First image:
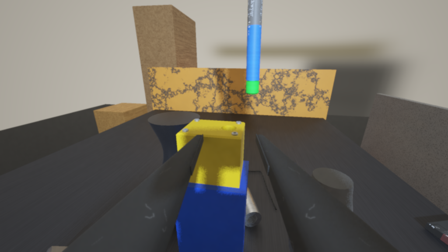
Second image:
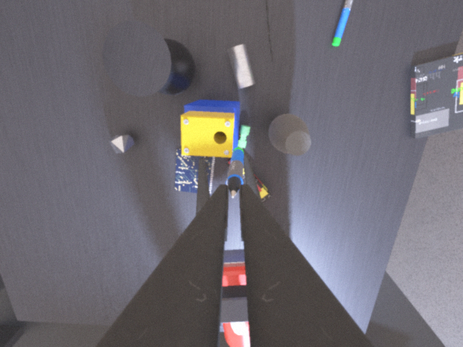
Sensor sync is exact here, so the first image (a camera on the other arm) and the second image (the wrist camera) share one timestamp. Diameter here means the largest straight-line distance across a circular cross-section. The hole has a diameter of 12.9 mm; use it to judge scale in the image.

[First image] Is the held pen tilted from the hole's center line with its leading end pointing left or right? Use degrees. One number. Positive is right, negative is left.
1
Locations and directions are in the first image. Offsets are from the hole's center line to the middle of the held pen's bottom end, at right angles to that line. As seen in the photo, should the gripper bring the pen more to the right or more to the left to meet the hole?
It should bring it more to the left.
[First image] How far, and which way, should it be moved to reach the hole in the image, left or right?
17 mm left
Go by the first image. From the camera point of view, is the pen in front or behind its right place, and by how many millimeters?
In front, 7 mm
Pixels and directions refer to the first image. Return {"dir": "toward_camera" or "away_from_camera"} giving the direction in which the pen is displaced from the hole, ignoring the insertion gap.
{"dir": "toward_camera"}
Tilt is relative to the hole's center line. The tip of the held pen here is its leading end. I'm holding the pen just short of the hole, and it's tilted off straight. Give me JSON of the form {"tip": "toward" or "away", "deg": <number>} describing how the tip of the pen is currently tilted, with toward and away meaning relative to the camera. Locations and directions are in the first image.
{"tip": "toward", "deg": 2}
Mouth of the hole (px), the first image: (228, 127)
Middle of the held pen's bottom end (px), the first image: (252, 93)
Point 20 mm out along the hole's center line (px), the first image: (229, 104)
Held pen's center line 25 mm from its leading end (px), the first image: (253, 57)
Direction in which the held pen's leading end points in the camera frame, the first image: [0.01, 0.95, 0.30]
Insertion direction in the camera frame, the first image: [-0.01, 0.94, 0.33]
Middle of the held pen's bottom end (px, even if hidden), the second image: (238, 152)
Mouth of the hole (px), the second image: (220, 137)
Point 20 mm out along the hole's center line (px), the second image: (218, 142)
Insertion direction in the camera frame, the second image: [0.03, -0.34, 0.94]
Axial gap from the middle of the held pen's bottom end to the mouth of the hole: 30 mm
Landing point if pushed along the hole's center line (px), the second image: (238, 144)
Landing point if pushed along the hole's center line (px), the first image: (249, 131)
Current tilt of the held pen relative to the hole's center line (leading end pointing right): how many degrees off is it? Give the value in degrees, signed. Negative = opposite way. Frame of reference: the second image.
1
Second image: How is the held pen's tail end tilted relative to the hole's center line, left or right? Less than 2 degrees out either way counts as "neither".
neither
